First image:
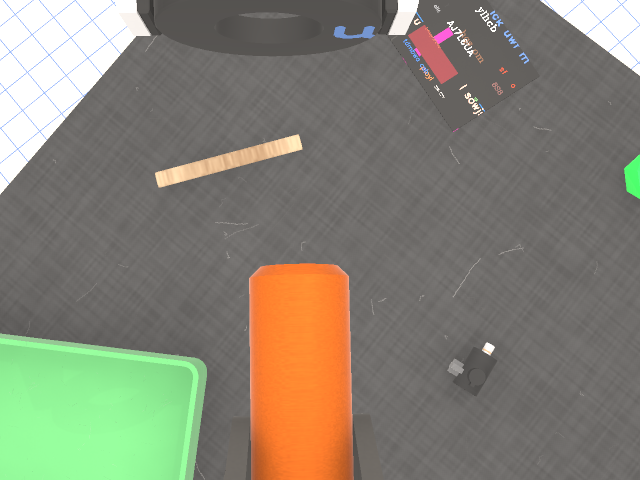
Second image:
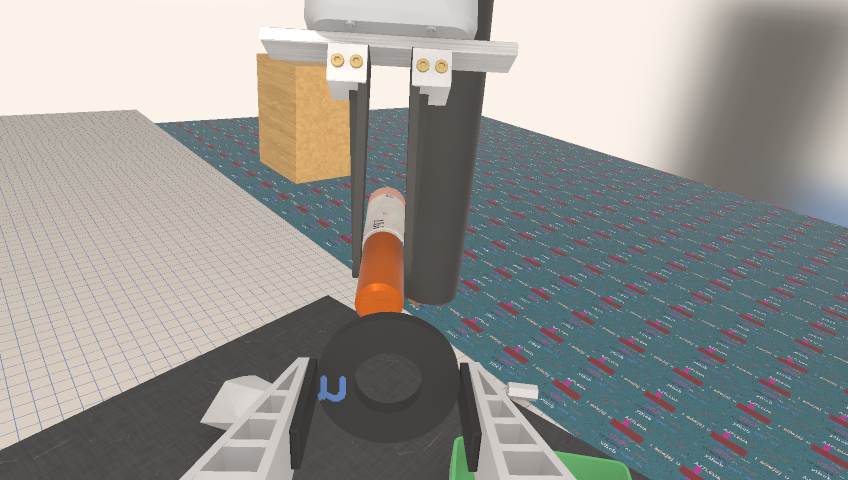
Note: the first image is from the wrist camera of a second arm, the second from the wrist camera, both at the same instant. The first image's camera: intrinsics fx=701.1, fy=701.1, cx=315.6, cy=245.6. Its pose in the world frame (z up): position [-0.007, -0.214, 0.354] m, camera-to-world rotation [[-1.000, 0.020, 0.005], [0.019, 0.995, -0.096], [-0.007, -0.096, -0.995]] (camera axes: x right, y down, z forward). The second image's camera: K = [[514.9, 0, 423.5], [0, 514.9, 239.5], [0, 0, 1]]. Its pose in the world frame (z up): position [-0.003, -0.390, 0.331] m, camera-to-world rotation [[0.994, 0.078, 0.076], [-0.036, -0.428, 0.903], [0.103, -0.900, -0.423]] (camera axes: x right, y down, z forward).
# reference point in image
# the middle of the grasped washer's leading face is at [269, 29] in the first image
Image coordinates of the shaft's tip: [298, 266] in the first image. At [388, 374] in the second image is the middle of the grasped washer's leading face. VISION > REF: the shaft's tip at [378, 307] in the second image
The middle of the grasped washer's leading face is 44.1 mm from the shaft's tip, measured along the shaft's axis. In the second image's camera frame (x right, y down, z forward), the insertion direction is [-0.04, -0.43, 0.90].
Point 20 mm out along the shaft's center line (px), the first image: [297, 162]
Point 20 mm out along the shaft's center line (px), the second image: [376, 339]
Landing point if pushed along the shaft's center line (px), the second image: [391, 296]
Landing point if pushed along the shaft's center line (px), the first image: [272, 265]

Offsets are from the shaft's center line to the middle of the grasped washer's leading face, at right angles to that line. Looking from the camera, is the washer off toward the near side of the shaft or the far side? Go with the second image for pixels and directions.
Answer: Near side

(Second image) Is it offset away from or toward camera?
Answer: Toward

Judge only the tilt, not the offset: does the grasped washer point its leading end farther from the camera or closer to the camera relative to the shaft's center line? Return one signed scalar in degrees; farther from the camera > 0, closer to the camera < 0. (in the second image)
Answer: 7
